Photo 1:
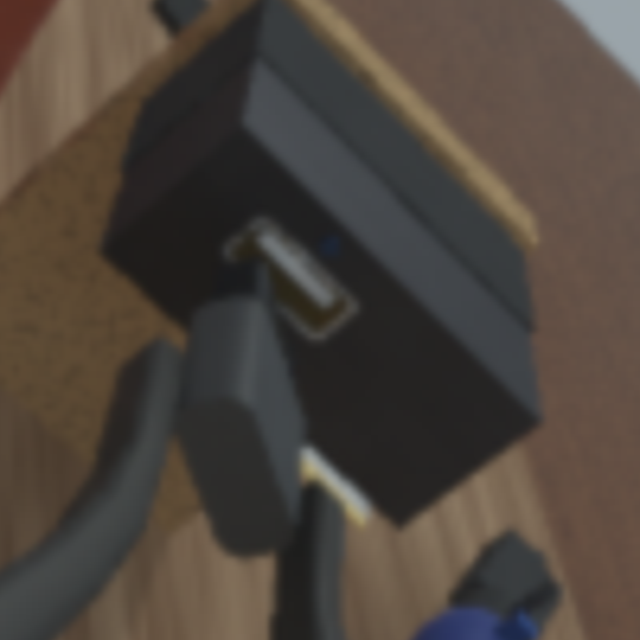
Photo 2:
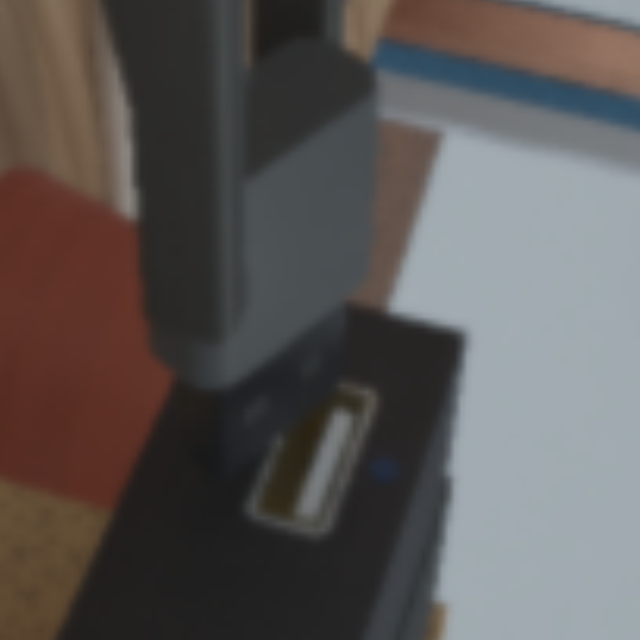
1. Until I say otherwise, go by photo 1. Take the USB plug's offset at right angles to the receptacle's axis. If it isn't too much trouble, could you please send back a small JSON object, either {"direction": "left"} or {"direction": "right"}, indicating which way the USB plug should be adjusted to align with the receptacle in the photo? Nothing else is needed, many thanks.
{"direction": "right"}
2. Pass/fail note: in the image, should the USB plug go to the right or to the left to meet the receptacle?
To the right
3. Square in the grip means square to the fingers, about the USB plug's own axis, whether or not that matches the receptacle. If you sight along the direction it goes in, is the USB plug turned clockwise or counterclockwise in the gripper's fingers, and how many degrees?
Clockwise, 27 degrees
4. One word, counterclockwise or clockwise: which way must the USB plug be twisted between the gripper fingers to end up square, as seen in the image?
counterclockwise
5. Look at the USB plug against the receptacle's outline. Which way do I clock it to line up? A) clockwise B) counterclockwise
B
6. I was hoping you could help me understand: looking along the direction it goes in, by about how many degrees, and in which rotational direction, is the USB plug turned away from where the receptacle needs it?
27° clockwise
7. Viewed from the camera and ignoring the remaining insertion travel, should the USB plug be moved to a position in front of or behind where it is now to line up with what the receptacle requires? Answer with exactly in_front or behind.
in_front
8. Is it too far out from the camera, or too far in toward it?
Too far out from the camera, 3.0 mm.
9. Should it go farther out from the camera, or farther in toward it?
Farther in toward the camera, 3.0 mm.
